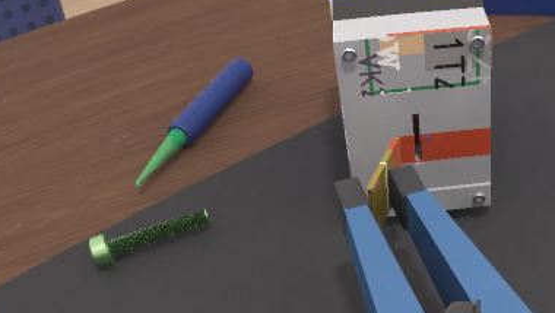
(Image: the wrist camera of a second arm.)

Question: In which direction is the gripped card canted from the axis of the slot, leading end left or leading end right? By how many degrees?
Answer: Right, 22°

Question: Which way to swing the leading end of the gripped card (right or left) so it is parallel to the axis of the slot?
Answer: Left

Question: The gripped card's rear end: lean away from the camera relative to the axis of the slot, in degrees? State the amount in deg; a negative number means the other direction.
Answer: -2
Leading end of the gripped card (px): (398, 162)
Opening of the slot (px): (417, 139)
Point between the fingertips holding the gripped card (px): (374, 190)
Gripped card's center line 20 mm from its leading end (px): (381, 194)
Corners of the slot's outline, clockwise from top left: (412, 114), (418, 114), (421, 163), (416, 163)
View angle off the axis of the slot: 35°
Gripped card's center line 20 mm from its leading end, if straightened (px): (402, 194)
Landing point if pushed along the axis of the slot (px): (395, 140)
